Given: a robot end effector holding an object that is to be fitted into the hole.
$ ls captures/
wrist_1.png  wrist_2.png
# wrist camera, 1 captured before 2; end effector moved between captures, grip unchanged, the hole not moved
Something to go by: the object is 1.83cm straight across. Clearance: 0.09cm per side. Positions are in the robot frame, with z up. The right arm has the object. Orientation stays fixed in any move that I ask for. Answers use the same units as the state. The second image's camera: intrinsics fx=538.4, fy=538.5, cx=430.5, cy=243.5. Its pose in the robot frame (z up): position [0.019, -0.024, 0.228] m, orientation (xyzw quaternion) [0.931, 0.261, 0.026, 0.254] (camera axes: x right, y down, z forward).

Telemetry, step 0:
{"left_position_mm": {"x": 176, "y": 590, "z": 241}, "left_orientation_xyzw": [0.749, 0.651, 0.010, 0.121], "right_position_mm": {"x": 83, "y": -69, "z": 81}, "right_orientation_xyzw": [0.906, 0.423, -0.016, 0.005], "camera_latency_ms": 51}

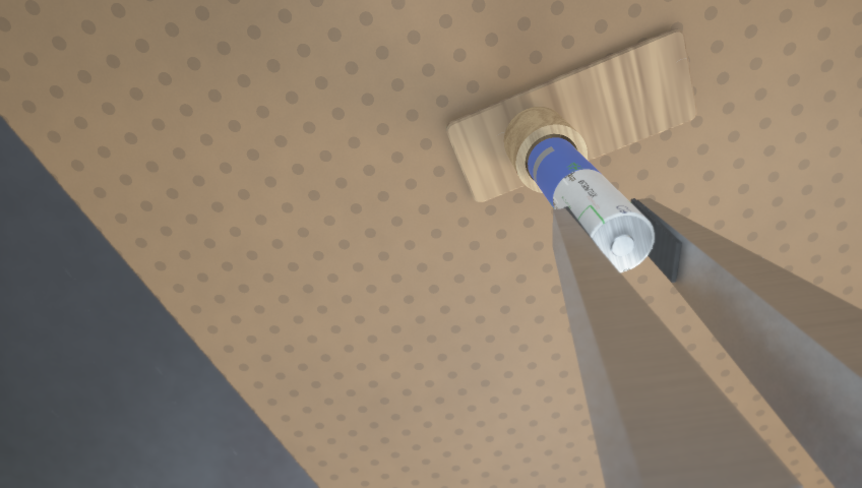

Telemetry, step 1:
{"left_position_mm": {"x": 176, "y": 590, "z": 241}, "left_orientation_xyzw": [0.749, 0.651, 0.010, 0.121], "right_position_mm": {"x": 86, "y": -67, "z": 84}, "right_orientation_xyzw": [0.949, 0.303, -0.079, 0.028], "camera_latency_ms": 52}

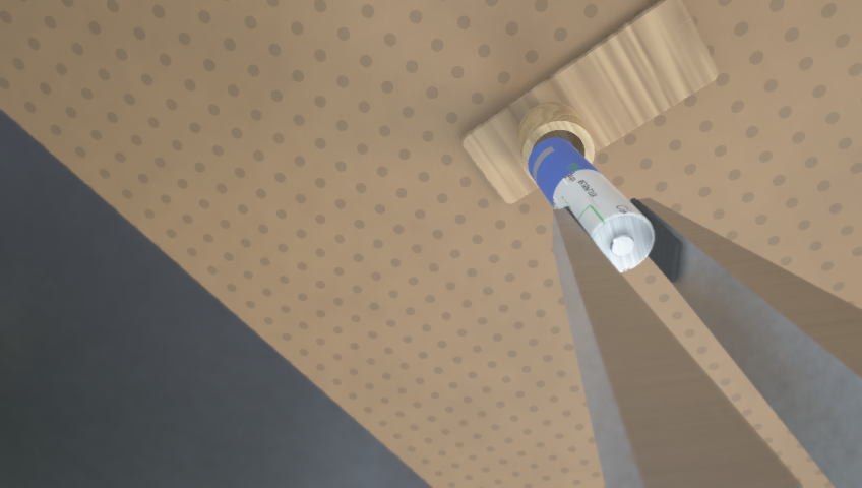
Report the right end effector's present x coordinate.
86 mm
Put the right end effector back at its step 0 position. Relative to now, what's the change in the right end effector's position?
{"x": -3, "y": -2, "z": -3}
